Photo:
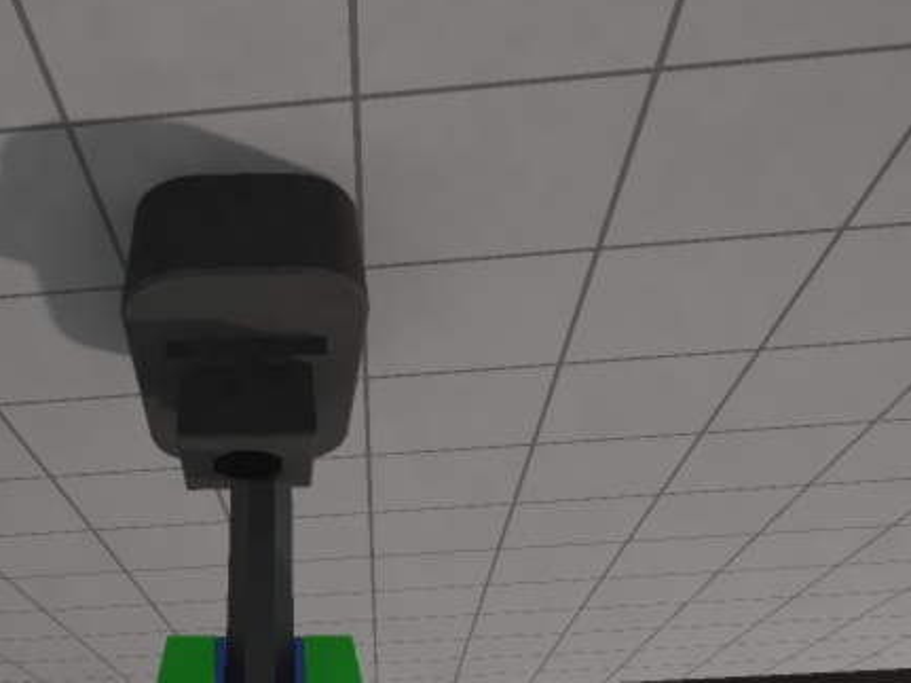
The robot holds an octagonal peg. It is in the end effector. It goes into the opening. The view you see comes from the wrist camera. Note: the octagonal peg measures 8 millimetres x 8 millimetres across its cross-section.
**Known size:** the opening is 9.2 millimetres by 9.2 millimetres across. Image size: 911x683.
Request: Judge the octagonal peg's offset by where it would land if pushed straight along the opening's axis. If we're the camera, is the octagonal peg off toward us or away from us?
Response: away from us
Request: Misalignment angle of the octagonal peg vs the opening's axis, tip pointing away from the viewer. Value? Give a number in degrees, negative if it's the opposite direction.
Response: -19.2
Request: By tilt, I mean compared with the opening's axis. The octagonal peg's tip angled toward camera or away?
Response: toward
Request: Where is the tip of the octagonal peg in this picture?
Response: (261, 482)
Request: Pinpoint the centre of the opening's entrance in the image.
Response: (247, 464)
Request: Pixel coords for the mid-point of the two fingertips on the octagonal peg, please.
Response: (259, 660)
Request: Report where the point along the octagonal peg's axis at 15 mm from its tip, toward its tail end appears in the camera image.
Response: (260, 626)
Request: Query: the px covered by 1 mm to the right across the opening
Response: 7.5
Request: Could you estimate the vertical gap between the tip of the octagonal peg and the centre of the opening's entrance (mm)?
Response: 1.5 mm
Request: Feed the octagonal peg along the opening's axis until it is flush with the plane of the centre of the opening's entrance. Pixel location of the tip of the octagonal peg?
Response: (261, 470)
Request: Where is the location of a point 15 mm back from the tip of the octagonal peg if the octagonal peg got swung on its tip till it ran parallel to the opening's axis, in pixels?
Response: (263, 624)
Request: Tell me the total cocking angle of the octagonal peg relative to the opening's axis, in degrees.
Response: 19.2°
